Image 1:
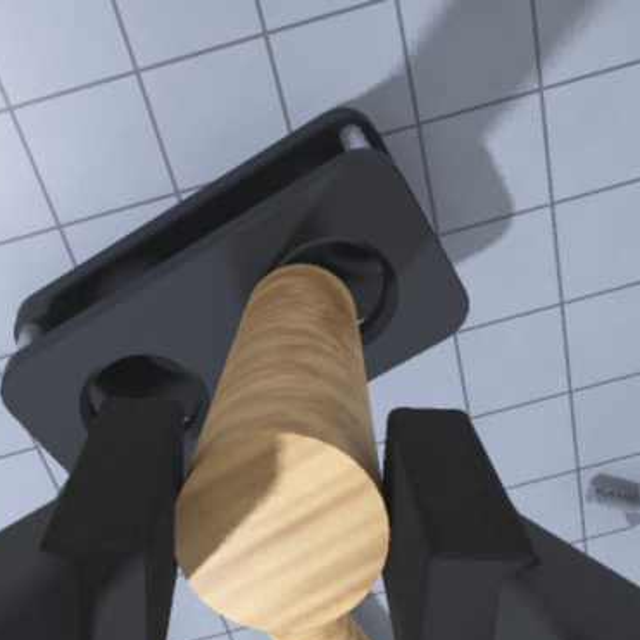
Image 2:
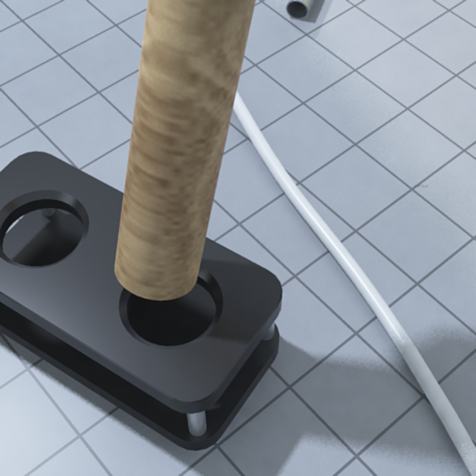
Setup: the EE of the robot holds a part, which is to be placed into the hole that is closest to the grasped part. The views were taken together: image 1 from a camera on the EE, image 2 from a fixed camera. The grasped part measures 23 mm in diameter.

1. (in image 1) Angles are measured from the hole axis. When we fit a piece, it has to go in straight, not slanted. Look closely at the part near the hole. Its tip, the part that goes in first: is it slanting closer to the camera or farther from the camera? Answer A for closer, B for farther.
B
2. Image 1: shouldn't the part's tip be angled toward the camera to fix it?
yes
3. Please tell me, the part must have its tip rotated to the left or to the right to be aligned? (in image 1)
To the left.
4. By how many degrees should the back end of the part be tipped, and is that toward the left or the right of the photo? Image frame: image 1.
4°, toward the right.
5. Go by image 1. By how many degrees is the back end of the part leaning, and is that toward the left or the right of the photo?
4°, toward the left.
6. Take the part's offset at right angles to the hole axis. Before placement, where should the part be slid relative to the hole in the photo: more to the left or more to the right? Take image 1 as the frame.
It should be slid more to the right.
